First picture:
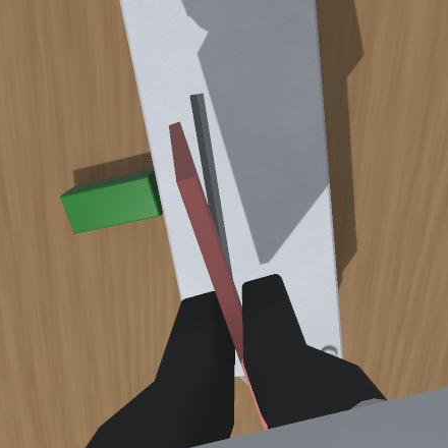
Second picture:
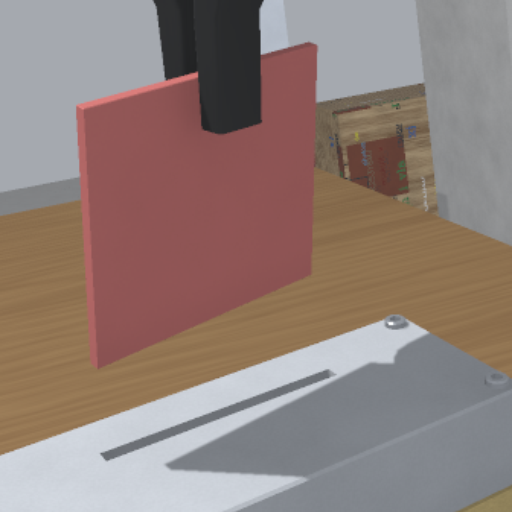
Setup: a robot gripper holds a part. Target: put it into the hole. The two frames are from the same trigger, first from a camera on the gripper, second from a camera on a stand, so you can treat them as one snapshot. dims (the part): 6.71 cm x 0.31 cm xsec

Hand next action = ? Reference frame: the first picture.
Swing the part's back end 7° left, pivoting on its leading end. Roll it 9° clockwise, as seen from its back end. Shift the part 1.2 mm left and 2.5 mm toward the camera. Then push it straight in.
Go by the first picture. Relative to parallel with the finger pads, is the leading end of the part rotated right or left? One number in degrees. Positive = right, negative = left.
-7
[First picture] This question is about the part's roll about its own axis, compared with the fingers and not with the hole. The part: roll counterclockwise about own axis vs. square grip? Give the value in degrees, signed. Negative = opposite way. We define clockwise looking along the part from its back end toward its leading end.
0
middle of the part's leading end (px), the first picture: [214, 239]
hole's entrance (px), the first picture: [214, 203]
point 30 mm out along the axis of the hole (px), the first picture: [210, 233]
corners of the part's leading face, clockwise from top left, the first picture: [168, 125], [180, 121], [252, 336], [242, 339]
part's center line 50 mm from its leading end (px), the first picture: [236, 318]
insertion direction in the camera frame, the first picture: [0.02, -0.42, 0.91]
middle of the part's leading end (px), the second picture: [208, 316]
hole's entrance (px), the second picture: [224, 412]
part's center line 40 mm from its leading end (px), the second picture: [206, 172]
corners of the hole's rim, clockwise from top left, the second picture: [99, 453], [328, 368], [337, 374], [106, 461]
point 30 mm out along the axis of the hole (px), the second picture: [216, 306]
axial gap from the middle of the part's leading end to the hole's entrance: 28.3 mm
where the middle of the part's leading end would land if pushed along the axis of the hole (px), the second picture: [216, 416]
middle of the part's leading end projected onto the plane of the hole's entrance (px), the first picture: [217, 210]
